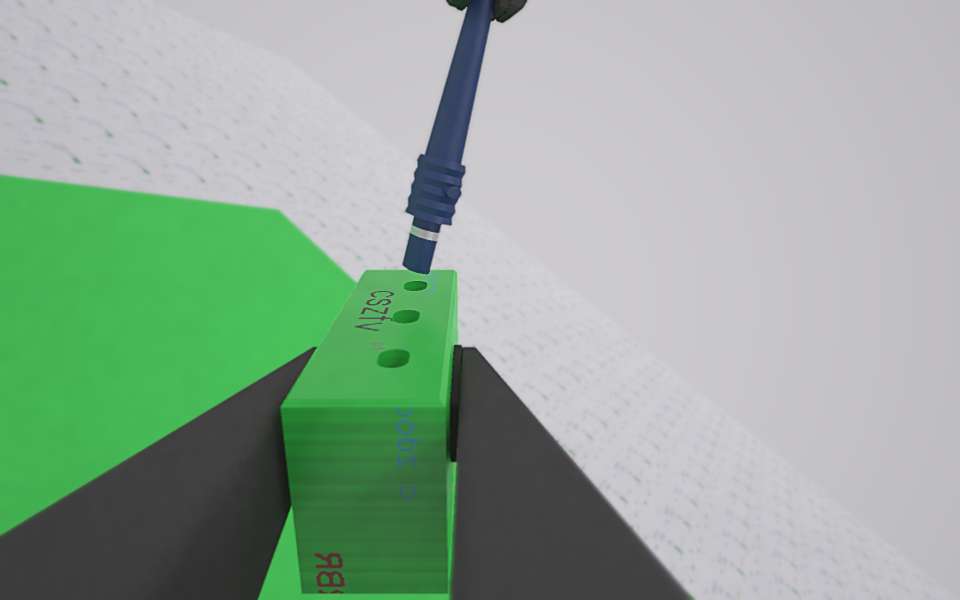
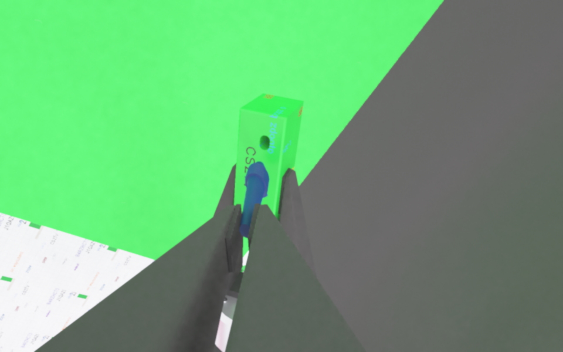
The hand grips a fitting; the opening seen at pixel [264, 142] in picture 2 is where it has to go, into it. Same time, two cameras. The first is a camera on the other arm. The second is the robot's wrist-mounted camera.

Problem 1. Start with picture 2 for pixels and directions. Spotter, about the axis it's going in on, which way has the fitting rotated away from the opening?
Counterclockwise

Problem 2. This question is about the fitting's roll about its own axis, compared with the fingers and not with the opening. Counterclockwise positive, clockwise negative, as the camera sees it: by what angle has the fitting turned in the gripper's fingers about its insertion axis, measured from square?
21°

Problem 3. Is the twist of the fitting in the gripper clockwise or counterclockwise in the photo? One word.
counterclockwise

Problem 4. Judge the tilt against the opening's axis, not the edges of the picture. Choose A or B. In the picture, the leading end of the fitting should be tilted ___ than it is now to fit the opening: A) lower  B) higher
B

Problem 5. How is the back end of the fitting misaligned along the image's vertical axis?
Tilted up

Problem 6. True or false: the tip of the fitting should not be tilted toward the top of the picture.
False

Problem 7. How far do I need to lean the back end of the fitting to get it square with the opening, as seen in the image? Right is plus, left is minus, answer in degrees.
-16°

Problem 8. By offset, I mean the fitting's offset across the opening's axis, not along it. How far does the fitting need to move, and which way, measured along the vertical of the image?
12 mm toward the top

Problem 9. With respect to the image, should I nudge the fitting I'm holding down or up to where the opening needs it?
up

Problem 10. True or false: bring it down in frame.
False
